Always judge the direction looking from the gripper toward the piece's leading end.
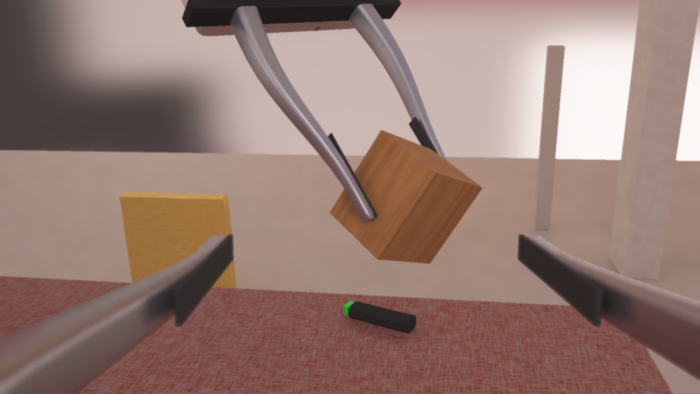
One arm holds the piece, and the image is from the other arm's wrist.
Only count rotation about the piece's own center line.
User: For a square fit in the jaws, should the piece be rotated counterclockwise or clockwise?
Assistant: clockwise
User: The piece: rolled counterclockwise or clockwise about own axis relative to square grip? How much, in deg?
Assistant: 24 deg counterclockwise
